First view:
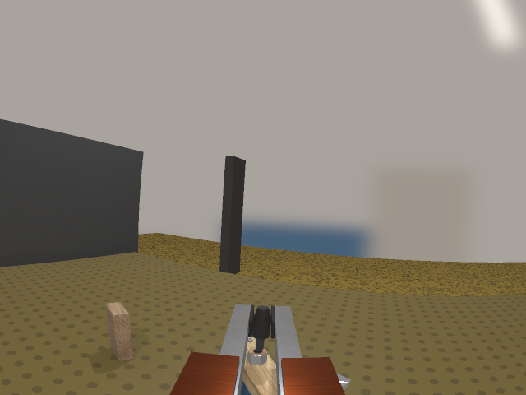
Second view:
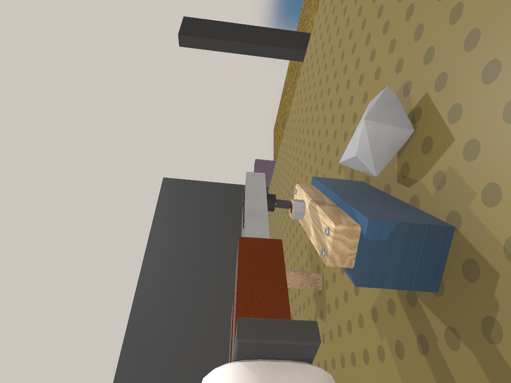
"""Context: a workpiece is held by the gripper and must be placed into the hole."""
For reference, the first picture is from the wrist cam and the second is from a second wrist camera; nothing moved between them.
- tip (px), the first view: [259, 349]
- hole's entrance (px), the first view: [257, 351]
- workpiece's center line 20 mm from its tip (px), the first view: [261, 323]
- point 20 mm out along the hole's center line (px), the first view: [259, 325]
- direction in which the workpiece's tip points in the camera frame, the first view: [-0.08, 1.00, -0.03]
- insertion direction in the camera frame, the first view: [-0.06, 1.00, -0.03]
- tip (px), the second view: [290, 205]
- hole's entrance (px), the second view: [291, 208]
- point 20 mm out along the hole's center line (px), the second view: [260, 205]
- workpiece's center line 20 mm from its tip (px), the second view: [260, 201]
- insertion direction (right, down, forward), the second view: [0.99, 0.09, 0.07]
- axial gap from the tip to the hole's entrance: 0.2 mm
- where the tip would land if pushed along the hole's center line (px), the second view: [291, 205]
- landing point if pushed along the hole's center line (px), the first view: [259, 349]

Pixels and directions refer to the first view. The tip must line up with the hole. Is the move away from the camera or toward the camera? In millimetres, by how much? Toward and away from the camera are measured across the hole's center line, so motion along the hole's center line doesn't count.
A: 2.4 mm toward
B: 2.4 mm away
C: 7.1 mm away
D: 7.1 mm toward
A

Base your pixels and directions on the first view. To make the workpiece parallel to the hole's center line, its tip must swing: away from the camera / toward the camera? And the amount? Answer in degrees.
0.4° away

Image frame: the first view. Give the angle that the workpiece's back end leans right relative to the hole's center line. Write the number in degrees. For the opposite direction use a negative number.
1.5

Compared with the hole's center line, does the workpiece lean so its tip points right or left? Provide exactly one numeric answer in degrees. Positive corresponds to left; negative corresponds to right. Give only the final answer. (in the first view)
1.5
